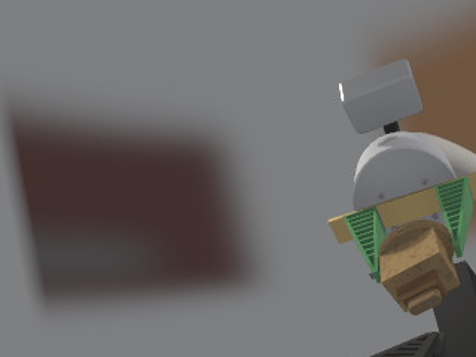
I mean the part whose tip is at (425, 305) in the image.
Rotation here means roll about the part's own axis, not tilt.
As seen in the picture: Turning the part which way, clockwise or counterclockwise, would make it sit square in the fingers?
Clockwise
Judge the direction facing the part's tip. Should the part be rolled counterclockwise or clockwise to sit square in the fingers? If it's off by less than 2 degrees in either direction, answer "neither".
Clockwise
